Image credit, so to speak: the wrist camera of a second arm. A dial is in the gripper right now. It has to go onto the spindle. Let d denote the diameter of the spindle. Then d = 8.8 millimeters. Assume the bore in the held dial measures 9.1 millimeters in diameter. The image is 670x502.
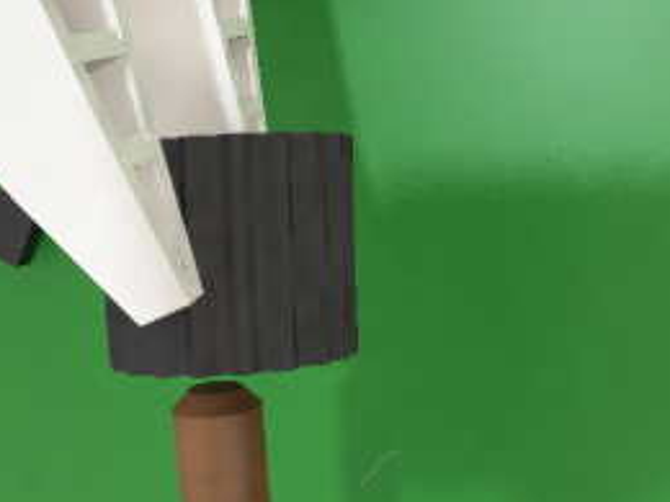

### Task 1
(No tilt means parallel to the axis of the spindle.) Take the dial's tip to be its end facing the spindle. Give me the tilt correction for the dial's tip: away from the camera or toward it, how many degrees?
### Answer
Away from the camera, 5°

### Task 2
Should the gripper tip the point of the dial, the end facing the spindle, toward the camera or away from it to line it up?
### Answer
Away from it

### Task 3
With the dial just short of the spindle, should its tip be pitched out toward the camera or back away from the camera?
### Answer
Back away from the camera

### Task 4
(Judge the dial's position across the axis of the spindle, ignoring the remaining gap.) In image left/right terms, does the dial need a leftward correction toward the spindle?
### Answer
Yes

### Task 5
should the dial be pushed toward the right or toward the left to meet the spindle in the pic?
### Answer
toward the left

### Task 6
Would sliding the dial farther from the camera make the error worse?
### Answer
No

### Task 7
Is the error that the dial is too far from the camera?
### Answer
No

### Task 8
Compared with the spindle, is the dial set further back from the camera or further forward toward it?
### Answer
Further forward
